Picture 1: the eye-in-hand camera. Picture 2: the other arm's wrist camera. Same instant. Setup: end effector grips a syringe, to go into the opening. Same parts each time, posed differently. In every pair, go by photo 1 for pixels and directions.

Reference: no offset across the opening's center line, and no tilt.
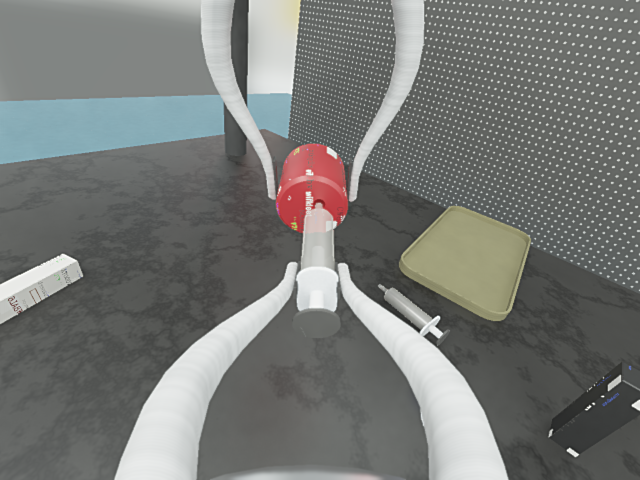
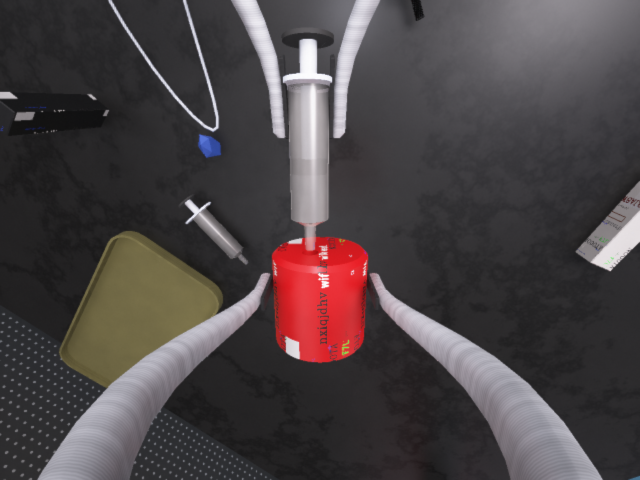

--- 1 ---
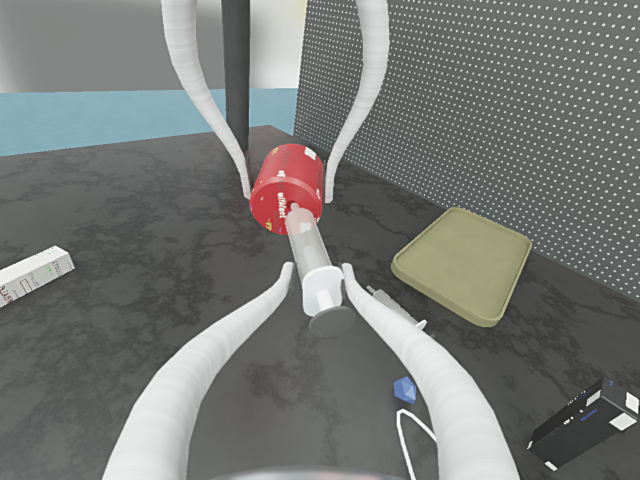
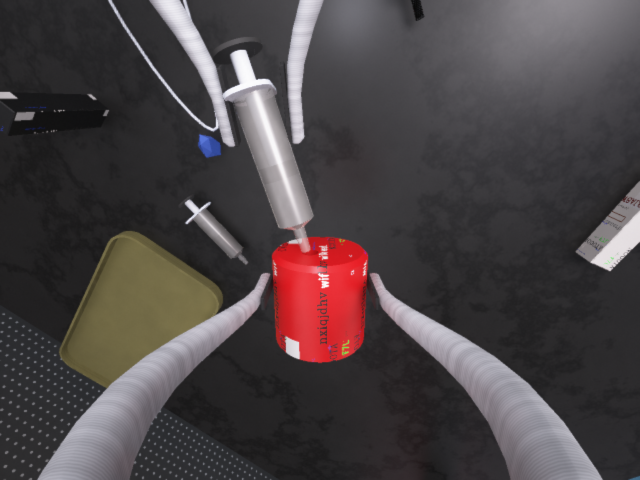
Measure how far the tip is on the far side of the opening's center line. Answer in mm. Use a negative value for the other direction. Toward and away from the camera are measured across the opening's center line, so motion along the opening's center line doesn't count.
-1.3
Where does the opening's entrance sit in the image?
x=292, y=205
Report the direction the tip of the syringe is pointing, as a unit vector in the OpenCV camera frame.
[-0.25, -0.66, 0.71]
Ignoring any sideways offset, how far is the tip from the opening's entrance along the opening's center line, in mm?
1.3 mm

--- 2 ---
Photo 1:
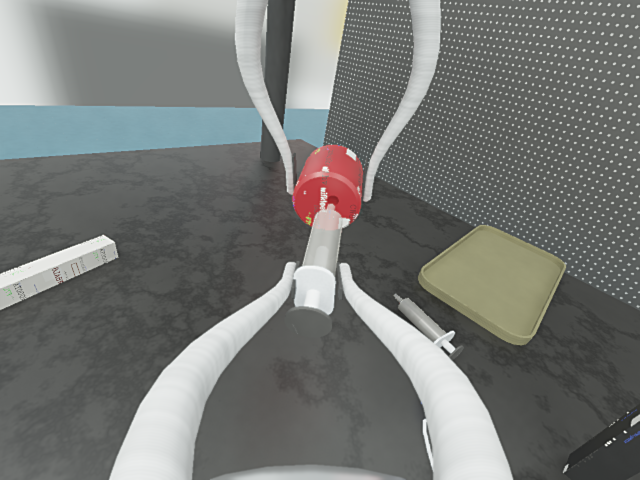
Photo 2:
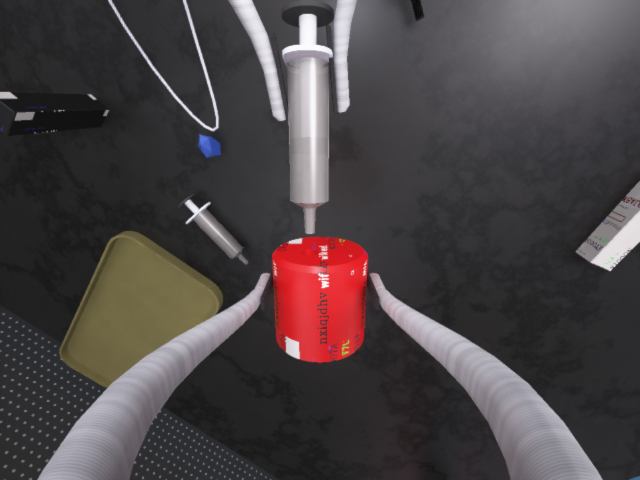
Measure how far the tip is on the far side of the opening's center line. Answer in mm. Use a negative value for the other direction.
-1.4
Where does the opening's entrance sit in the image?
x=332, y=200
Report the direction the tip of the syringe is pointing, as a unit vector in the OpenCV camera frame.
[0.14, -0.65, 0.75]
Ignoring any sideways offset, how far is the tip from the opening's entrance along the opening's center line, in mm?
9.7 mm

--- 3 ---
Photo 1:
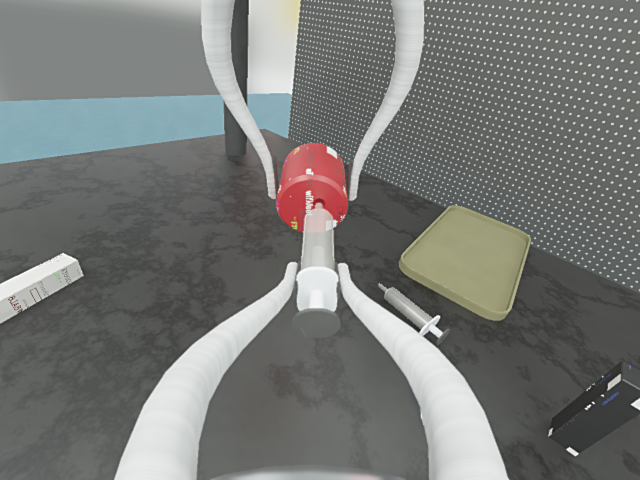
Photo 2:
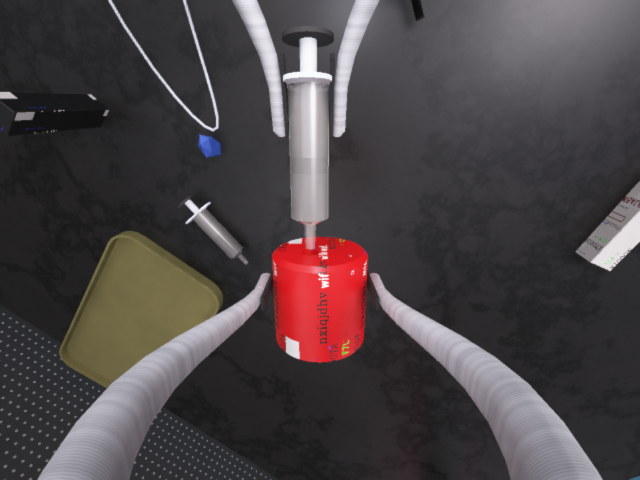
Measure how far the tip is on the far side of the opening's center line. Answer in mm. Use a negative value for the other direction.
0.2
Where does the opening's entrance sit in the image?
x=319, y=203
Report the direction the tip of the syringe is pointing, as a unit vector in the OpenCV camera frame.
[0.01, -0.66, 0.75]
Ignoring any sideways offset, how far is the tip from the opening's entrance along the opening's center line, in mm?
2.1 mm

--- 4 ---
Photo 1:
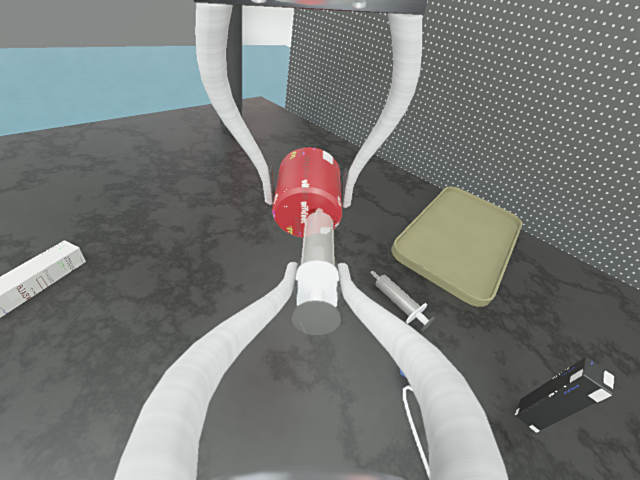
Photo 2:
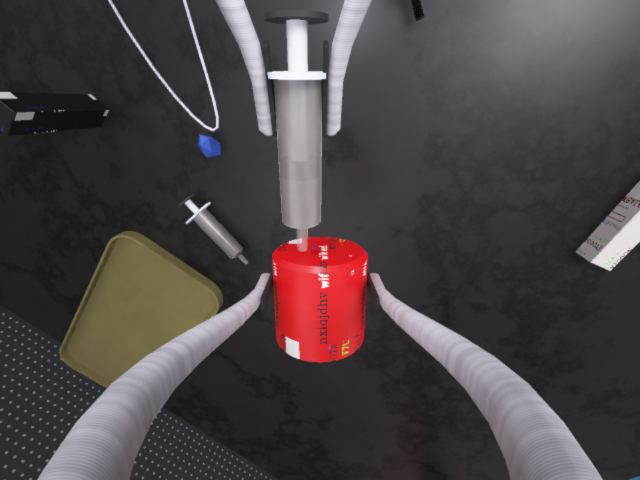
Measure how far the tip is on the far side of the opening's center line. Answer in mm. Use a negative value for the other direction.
-4.0
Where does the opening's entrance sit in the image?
x=314, y=212
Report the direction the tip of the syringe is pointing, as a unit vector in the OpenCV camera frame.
[0.01, -0.59, 0.81]
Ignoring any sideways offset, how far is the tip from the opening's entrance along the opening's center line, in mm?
3.1 mm

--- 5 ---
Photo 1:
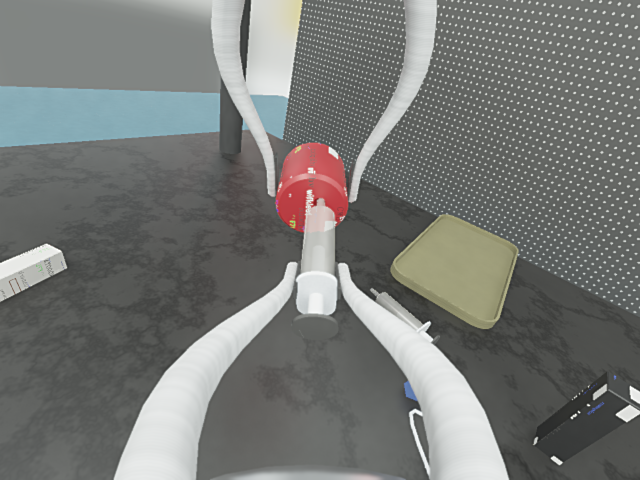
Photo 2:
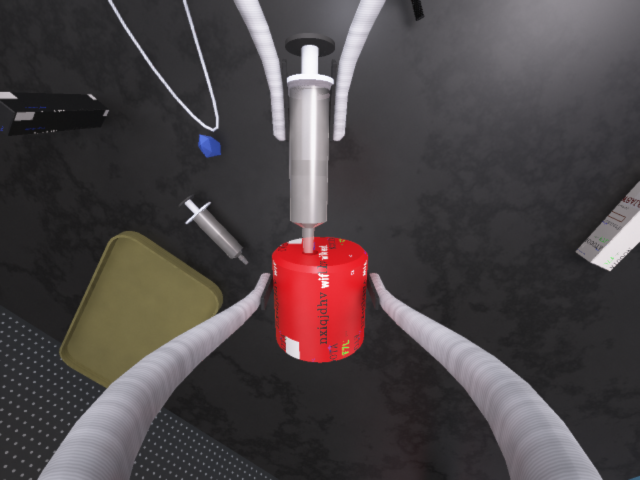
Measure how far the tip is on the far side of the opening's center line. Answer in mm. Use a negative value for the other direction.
-2.1
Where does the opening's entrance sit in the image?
x=319, y=203
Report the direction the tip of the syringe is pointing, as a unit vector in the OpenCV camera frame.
[0.03, -0.71, 0.70]
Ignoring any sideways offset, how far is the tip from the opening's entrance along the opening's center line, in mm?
1.1 mm
